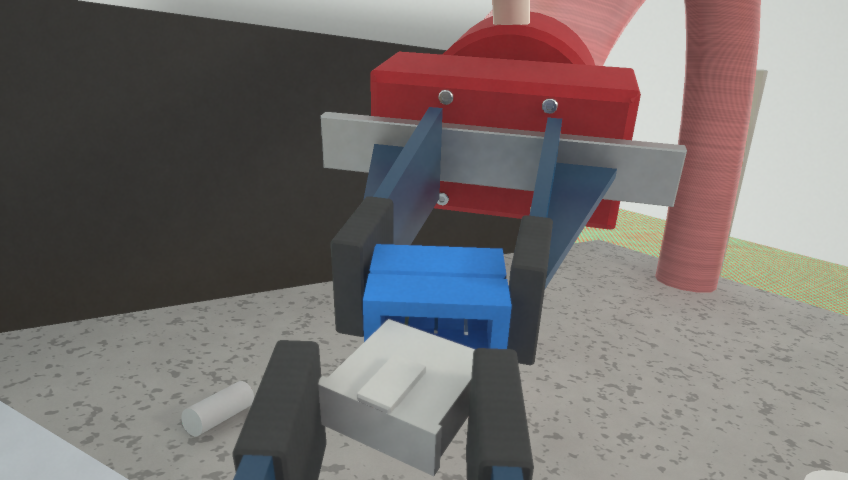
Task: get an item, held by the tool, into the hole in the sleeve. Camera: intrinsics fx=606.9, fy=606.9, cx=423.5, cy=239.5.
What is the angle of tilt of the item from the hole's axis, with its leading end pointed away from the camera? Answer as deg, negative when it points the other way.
0.3

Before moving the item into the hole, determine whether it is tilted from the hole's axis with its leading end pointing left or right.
right

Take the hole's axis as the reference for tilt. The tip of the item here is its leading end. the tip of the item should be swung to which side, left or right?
left

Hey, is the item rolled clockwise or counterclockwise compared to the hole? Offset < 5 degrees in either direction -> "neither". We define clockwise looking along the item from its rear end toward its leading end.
neither

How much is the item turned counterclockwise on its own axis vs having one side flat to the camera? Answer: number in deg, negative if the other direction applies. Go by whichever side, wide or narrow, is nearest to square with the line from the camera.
29.0

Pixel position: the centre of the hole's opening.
(435, 336)

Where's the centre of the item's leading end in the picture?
(436, 353)

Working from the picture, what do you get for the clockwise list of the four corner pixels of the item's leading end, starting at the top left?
(389, 318), (489, 353), (486, 389), (389, 353)

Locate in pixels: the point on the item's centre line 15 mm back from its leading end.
(395, 402)

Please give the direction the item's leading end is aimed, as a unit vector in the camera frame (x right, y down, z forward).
[0.48, -0.41, 0.78]

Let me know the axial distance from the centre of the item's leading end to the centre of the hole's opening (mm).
5.1

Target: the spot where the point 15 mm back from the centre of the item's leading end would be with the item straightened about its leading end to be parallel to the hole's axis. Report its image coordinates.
(435, 410)

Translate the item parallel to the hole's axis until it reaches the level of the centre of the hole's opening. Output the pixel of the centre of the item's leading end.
(437, 336)

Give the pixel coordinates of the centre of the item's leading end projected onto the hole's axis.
(435, 353)
